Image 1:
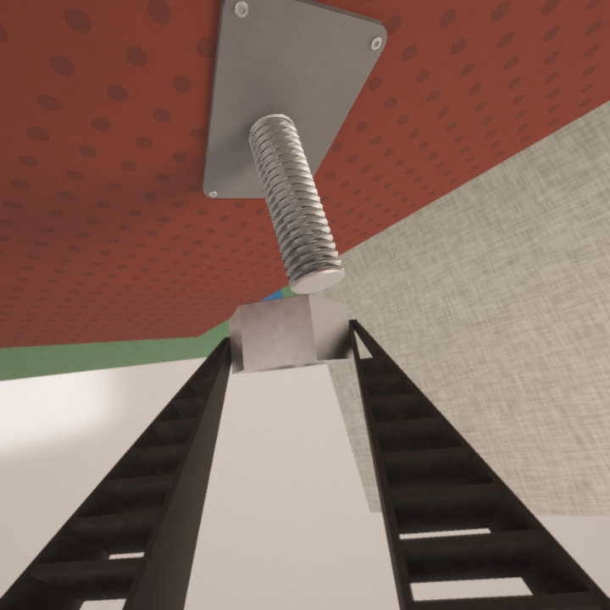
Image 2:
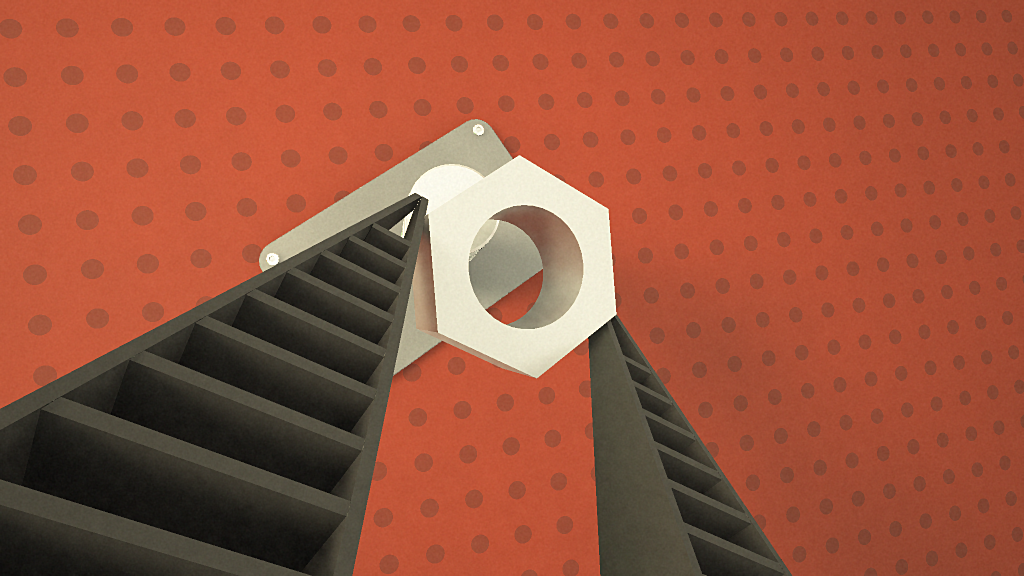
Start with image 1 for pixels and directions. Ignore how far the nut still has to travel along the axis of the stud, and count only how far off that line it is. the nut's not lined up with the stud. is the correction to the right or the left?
to the right

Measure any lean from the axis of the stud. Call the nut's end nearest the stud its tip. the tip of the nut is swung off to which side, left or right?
right

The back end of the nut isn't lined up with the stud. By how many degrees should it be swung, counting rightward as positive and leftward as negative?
+8.8°

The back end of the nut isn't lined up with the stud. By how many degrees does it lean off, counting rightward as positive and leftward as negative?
-8.8°

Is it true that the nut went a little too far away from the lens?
No
